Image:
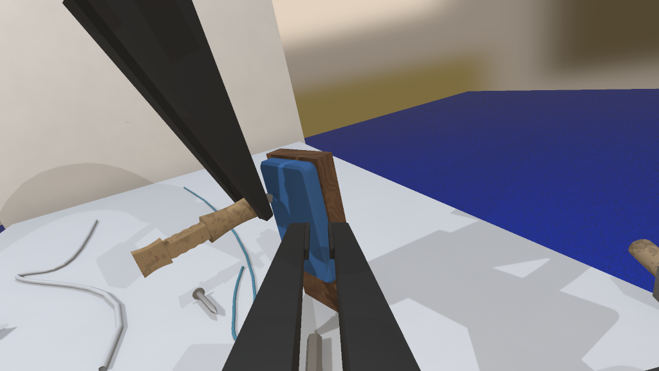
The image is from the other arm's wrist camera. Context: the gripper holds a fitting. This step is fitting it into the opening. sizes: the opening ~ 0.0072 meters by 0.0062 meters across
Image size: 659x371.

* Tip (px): [270, 196]
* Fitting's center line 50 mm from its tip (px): [185, 240]
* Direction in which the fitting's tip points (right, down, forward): [0.73, -0.41, 0.55]
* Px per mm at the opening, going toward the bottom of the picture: 1.7
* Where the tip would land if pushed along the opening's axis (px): [274, 194]
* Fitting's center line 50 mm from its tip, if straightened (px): [184, 238]
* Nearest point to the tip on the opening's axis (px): [271, 198]
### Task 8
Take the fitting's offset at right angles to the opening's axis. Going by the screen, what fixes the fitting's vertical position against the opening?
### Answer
Bring it lower
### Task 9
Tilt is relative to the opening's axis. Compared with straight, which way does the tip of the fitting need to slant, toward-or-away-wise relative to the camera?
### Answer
Away from the camera
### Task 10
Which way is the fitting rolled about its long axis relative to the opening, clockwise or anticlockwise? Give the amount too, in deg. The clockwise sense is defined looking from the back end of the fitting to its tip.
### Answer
Can't tell exactly from this view: somewhere between 10 degrees clockwise and 36 degrees anticlockwise. A closer look or another angle would help.
